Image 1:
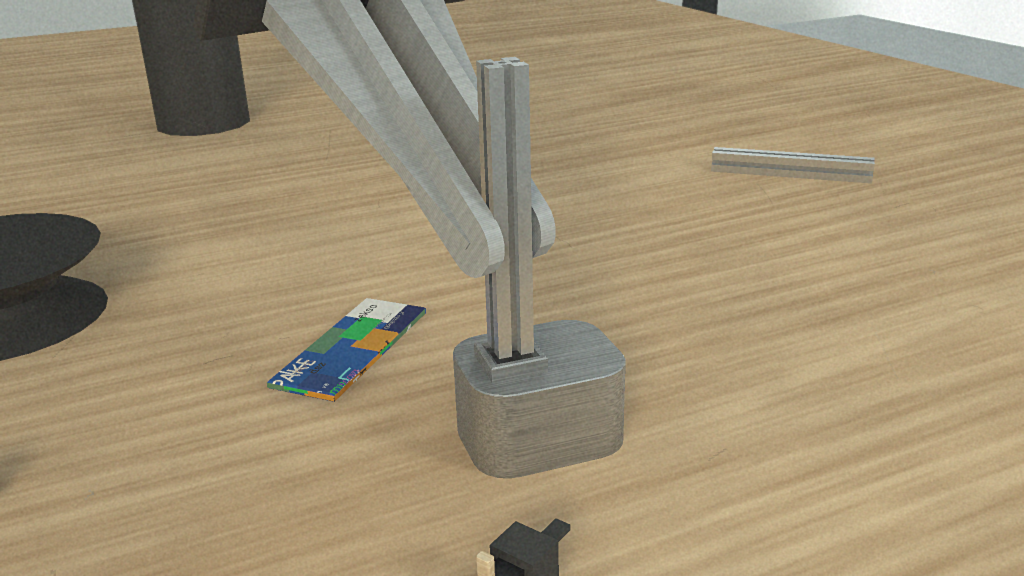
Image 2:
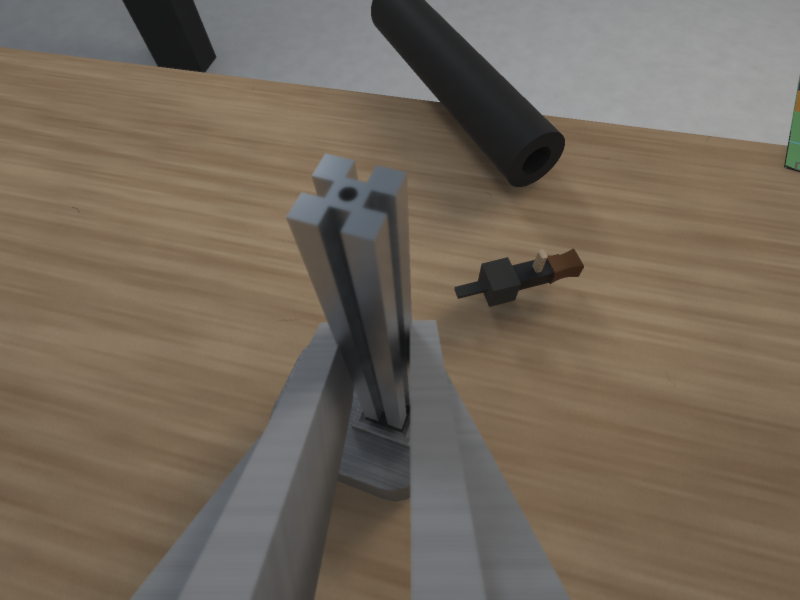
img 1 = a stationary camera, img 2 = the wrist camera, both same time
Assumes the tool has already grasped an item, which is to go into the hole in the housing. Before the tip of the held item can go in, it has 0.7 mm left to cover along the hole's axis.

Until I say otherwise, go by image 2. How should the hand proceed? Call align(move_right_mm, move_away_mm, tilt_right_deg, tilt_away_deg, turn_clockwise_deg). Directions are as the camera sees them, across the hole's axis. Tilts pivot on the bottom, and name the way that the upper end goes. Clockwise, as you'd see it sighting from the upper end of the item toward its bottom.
align(0.0, -0.1, 0, 0, 0)

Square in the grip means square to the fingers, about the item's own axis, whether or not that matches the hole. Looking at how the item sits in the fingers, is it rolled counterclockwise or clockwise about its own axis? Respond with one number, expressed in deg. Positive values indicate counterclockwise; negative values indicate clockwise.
-20
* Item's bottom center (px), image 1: (510, 347)
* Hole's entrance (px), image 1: (510, 349)
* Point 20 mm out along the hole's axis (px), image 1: (508, 283)
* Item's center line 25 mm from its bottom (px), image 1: (508, 264)
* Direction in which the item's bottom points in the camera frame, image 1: [0.03, 0.90, 0.43]
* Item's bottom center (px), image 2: (390, 404)
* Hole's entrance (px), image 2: (390, 405)
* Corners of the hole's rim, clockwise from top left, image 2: (378, 381), (415, 393), (402, 431), (364, 418)
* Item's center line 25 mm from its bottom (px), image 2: (383, 370)
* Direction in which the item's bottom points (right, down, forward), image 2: [0.04, 0.50, 0.87]
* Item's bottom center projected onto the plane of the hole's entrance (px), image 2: (390, 405)
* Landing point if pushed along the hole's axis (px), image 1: (510, 349)

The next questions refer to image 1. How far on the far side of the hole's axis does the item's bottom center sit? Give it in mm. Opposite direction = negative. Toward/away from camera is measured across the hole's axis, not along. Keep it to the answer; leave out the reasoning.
-0.1
